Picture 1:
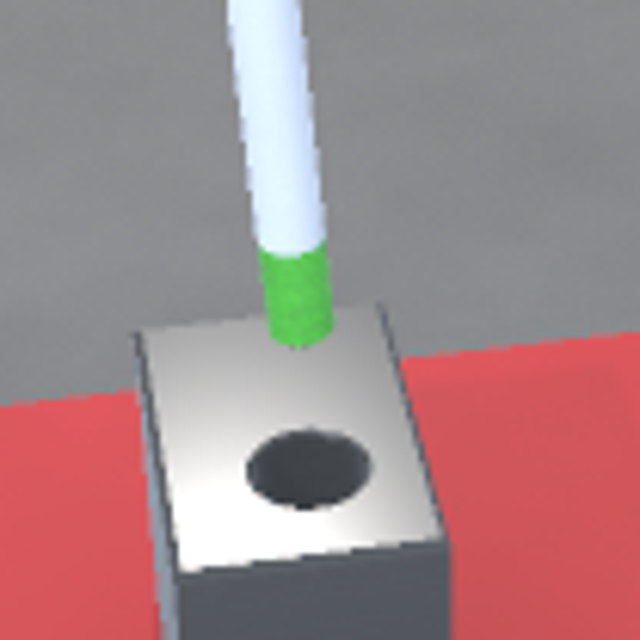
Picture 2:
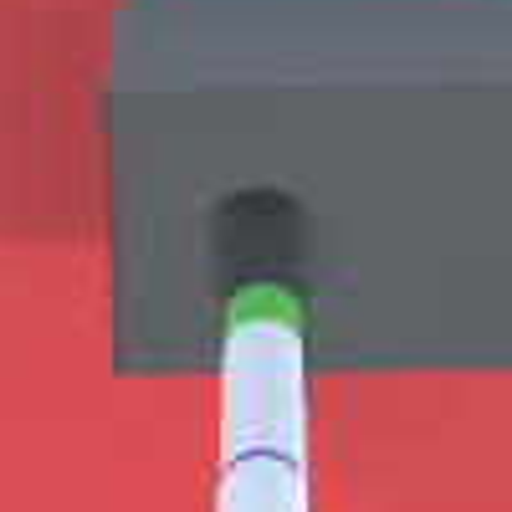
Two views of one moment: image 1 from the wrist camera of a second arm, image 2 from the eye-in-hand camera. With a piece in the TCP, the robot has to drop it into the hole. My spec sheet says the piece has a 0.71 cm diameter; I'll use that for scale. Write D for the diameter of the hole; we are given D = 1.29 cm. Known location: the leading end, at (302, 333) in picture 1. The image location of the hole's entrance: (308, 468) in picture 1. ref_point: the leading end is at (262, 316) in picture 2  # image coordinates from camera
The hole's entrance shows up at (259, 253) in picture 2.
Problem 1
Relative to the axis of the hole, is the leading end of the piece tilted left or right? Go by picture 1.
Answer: Right
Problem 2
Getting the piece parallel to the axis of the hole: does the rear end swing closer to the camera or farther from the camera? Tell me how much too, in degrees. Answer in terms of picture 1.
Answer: 0 deg
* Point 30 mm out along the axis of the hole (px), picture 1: (298, 246)
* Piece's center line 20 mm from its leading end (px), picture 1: (284, 178)
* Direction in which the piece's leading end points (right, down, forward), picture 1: [0.08, 0.78, 0.62]
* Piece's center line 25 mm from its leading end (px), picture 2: (262, 398)
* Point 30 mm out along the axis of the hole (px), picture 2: (259, 359)
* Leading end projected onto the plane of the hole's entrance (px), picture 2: (262, 253)
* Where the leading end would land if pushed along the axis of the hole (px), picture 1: (309, 466)
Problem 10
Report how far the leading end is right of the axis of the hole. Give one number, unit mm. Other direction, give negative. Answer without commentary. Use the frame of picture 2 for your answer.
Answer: 0.3
